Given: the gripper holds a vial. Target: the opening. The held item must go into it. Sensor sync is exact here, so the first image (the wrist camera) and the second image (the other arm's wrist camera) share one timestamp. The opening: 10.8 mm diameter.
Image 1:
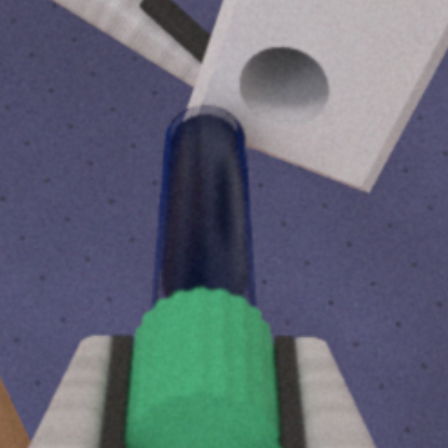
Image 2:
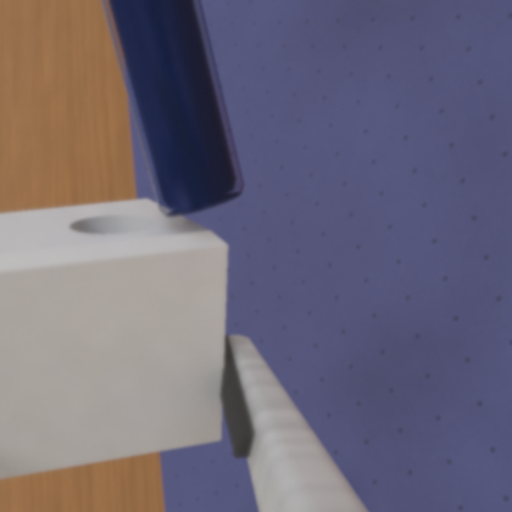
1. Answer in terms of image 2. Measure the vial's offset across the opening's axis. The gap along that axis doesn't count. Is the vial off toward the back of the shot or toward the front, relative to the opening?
Toward the front

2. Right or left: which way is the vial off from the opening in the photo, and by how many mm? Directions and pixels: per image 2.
Right, 10.9 mm

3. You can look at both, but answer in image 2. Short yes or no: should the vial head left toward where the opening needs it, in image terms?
Yes

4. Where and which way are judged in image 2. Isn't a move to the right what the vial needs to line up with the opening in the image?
No

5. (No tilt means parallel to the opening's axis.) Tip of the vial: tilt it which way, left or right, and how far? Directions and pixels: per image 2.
15° to the left

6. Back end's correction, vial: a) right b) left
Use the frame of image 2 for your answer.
a

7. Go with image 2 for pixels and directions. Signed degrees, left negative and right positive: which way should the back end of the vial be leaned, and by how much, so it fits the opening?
+15°

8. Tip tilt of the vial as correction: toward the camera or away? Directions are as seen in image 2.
As correction, the tip should be tilted 4° away from the camera.
